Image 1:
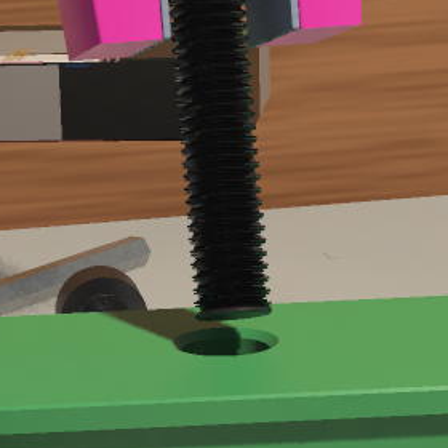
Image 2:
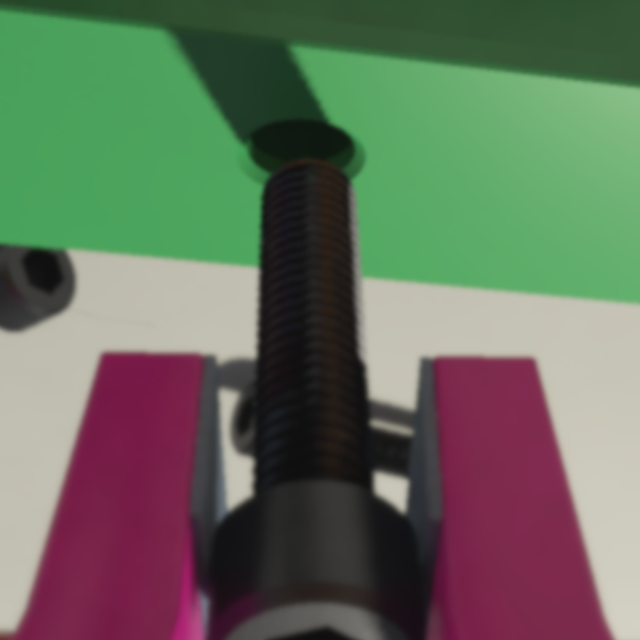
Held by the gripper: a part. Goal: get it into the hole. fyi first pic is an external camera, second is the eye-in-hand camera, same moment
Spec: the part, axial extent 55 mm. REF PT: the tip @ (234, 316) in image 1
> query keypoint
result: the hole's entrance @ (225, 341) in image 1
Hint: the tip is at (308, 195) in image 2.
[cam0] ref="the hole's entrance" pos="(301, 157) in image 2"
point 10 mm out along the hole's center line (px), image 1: (223, 264)
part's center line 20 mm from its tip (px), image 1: (220, 158)
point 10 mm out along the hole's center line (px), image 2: (299, 240)
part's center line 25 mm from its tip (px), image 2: (311, 363)
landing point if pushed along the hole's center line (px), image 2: (309, 166)
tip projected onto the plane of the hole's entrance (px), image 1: (234, 344)
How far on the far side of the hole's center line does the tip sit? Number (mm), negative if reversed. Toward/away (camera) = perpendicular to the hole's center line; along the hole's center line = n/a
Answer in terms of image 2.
1.6
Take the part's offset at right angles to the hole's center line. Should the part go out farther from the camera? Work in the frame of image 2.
No
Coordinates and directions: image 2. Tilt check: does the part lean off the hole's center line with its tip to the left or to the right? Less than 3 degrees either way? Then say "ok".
ok
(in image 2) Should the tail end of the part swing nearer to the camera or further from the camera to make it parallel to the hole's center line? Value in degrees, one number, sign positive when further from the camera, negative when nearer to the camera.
21
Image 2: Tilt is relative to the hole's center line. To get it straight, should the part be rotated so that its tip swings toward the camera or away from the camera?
Toward the camera
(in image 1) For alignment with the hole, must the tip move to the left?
yes
